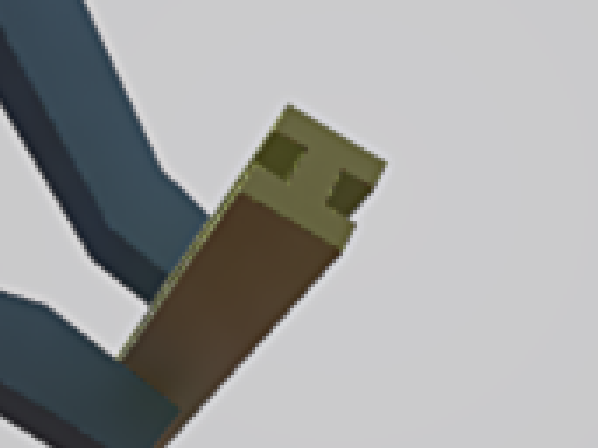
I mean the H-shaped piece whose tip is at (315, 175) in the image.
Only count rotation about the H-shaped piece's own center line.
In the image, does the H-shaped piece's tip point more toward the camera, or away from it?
Toward
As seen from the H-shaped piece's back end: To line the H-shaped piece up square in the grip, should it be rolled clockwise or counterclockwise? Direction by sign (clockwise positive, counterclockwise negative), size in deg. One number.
-8
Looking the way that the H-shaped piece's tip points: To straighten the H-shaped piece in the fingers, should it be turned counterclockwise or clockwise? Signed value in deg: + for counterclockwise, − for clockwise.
8
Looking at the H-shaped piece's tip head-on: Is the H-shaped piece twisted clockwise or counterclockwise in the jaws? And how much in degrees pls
8° counterclockwise
